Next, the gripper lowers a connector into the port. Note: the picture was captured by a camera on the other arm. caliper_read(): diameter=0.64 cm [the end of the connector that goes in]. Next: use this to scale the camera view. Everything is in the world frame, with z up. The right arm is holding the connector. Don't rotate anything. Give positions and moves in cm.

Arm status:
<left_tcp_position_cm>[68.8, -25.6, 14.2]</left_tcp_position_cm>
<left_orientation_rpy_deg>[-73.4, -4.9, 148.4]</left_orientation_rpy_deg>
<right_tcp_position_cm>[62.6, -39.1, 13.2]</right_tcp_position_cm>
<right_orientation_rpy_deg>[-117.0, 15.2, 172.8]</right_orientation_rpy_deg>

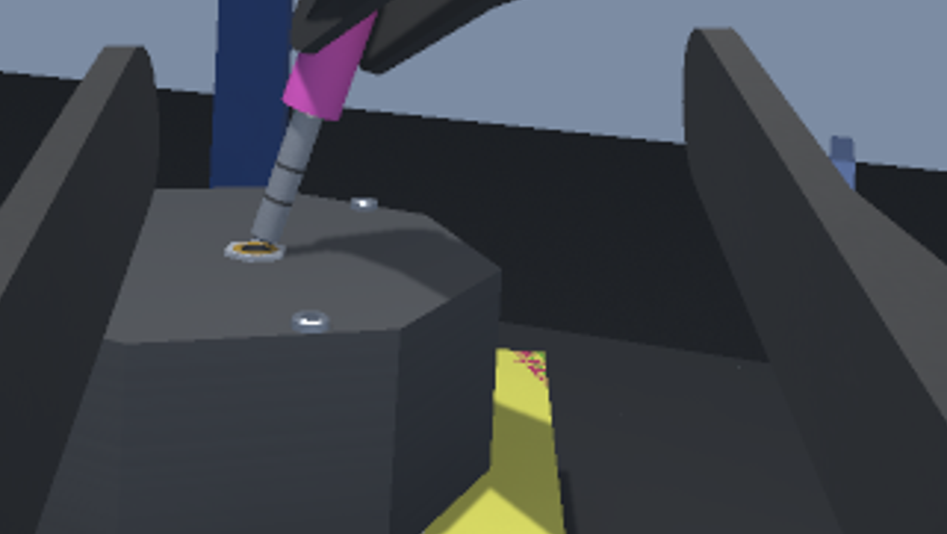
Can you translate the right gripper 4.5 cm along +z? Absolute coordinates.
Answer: [62.6, -39.1, 17.7]
